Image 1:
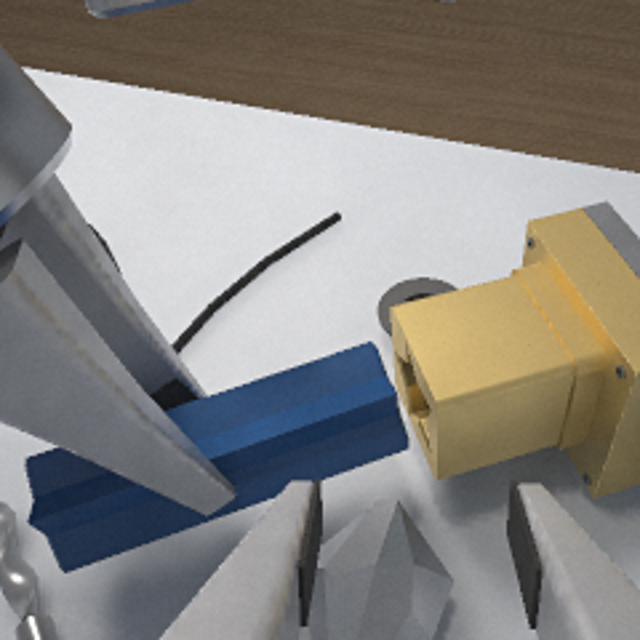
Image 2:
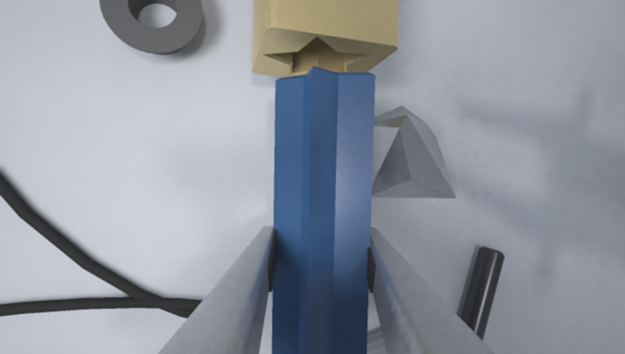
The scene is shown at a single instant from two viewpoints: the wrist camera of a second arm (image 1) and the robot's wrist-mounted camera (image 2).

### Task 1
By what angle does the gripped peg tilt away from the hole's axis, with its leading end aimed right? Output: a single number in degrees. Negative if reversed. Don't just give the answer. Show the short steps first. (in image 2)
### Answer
Leading end at (327, 78)
50 mm back along its center line: (324, 213)
If it were straight, that would be at (325, 214)
The difference has a component of 0.8 px left
At about 2.7 px/mm, that's 0.8 / 2.7 = 0.3 mm
Its tail end leans asin(0.3 / 50) = 0° that way
Answer: 0
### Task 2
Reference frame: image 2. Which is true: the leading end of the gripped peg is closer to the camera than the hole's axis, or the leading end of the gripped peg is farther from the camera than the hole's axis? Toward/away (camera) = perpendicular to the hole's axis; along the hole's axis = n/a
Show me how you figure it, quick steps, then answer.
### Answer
Image 2: leading end at (327, 78), hole at (317, 61)
Image 1: leading end at (391, 394), hole at (413, 394)
Let g be the gap along the axis, d the offset away from image 2's camera, and s the offset to the right in image 2
s ≈ 3.7 mm
In image 2 it looks 5.8 mm out along the axis: 0.93 g + 0.36 d - 0.01 s = 5.8
In image 1 it looks -2.1 mm across the axis (down is positive): 0.82 d + 0.57 s = -2.1
Solving: g = 8.3 mm, d = -5.1 mm
Answer: closer
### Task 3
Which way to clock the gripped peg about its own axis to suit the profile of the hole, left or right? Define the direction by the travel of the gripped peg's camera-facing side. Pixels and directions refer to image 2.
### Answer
right
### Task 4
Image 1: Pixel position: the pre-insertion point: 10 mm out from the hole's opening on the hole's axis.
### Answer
(385, 402)
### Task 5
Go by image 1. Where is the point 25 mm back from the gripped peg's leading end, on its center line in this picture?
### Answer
(318, 419)
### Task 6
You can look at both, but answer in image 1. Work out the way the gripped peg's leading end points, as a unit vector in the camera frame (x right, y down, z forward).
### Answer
[0.94, -0.33, 0.13]
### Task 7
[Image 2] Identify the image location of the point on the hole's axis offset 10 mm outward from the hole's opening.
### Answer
(317, 87)
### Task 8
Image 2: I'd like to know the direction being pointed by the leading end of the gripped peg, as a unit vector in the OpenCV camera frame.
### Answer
[0.02, -1.00, -0.06]
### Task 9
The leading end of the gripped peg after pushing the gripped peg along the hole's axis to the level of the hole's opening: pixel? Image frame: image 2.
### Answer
(327, 56)
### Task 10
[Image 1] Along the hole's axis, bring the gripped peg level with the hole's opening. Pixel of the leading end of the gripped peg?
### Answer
(415, 387)
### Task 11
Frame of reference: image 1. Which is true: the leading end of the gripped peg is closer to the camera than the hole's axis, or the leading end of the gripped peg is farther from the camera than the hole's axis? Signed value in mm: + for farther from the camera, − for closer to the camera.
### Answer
-6.0
